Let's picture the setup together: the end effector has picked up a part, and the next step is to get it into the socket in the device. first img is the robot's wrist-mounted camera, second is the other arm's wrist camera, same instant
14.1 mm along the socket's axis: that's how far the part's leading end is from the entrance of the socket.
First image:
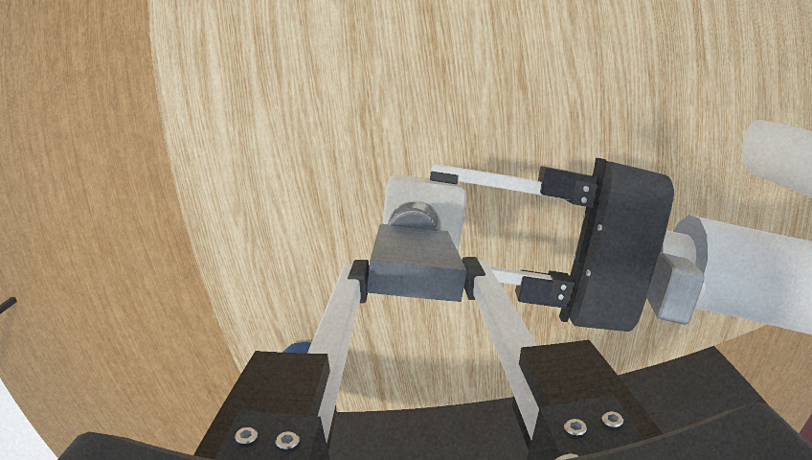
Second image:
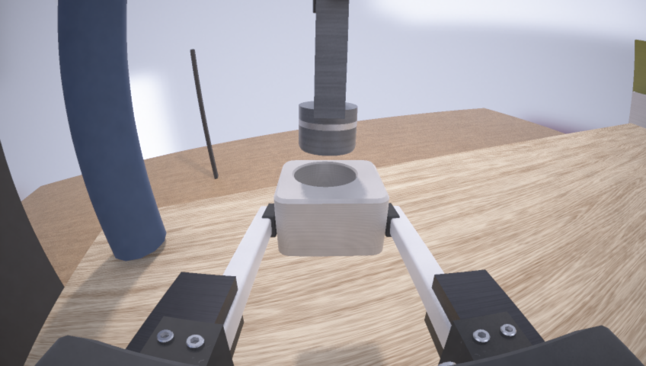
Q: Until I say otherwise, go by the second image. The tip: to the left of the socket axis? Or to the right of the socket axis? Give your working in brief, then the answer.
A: Tip at (327, 147), socket at (325, 172)
Gap along the axis ≈ 14.1 mm
Pushed straight in, it lands at (326, 171)
Its miss has a component of 1.8 px to the right
Scale that way ≈ 1.79 px/mm
Offset = 1.8 / 1.79 = 1.0 mm
Final answer: Right

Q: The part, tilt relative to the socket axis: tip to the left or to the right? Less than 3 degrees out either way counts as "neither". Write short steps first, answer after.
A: Tip at (327, 147)
50 mm back along its center line: (329, 54)
If it were straight, that would be at (327, 53)
The difference has a component of 2.2 px to the right
At about 1.98 px/mm, that's 2.2 / 1.98 = 1.1 mm
Its tail end leans asin(1.1 / 50) = 1° that way, so its tip points to the left
Final answer: neither

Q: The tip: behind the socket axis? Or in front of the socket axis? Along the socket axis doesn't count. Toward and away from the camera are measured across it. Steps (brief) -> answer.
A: The second image: tip at (327, 147), socket at (325, 172)
The first image: tip at (411, 230), socket at (414, 227)
Let g be the gap along the axis, d the offset away from the second image's camera, and s the offset to the right in the second image
s ≈ 1.0 mm
In the second image it looks 14.0 mm out along the axis: 0.92 g + 0.38 d = 14.0
In the first image it looks -2.1 mm across the axis (right is positive): -0.97 d + 0.26 s = -2.1
Solving: g = 14.2 mm, d = 2.4 mm
Final answer: Behind
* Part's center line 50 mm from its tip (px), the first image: (414, 254)
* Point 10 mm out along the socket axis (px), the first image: (415, 231)
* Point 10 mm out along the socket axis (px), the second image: (325, 155)
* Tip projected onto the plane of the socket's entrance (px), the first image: (411, 225)
